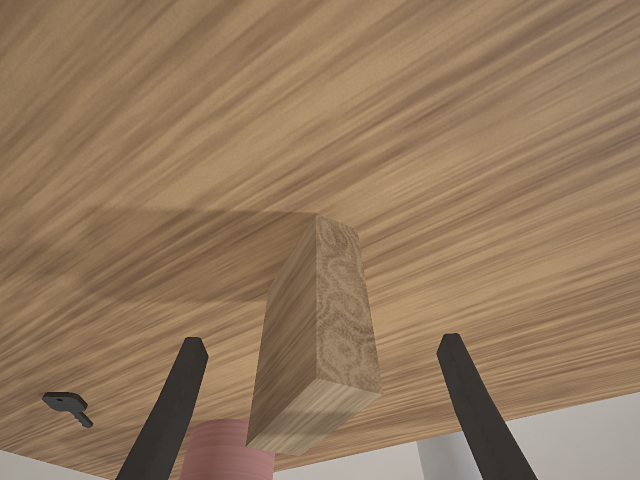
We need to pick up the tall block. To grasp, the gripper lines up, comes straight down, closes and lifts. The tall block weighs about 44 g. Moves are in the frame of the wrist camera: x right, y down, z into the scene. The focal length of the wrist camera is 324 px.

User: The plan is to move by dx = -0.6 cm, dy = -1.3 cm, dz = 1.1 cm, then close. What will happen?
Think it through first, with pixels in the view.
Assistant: Open fingertips: [200, 305] and [415, 302]
Their height above the table: 2.7 cm
Way in: clear.
The fingers overlap it by 4.4 cm from their tips.
Width at the pads: 2.7 cm
Once gripped, the pads press on it head-on.
Weight: about 44 g
Center of mass: [308, 325], 0.2 cm horizontally from the middle of where it's gripped
The pads can hold that.
Answer: It's held firmly, and lifts cleanly.
